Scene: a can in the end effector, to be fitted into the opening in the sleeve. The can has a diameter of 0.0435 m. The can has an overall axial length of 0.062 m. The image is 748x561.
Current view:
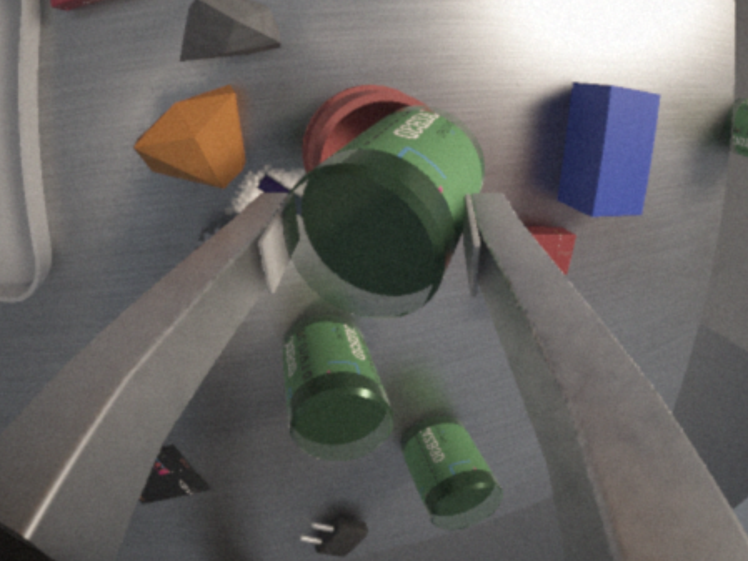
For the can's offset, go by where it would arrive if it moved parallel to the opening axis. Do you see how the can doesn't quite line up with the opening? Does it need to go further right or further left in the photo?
It needs to go further left.

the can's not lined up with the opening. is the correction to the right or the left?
to the left

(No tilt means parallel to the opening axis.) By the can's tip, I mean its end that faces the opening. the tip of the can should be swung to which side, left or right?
left

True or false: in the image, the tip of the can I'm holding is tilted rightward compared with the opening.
True

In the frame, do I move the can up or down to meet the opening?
down

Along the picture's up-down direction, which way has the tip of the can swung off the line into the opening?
Upward

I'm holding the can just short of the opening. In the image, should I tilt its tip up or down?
Down

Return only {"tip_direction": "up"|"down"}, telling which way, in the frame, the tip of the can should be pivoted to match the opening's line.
{"tip_direction": "down"}
